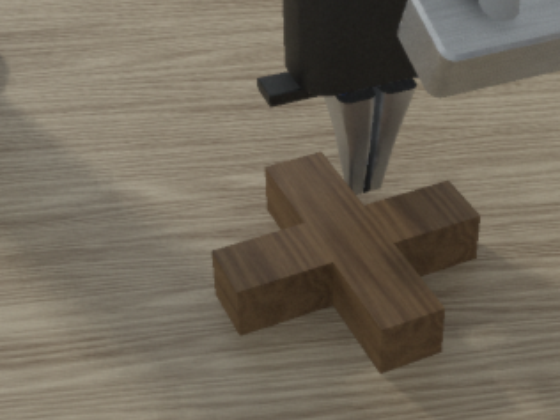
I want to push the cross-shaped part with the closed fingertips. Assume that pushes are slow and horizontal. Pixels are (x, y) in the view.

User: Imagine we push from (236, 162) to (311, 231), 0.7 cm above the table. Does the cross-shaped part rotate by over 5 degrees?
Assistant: No.
